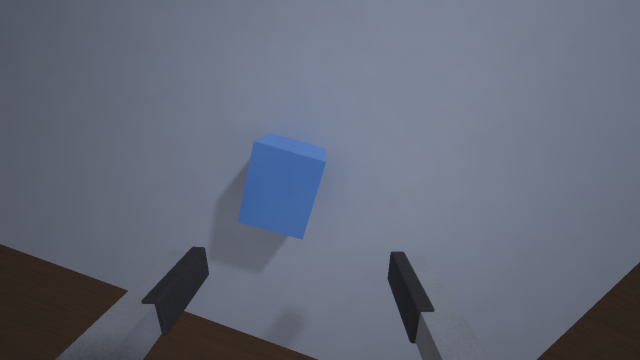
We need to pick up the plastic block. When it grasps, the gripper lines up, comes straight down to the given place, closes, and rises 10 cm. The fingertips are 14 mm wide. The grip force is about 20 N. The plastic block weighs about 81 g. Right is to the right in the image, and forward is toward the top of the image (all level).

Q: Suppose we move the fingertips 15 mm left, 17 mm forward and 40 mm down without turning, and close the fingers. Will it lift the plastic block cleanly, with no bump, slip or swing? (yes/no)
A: yes
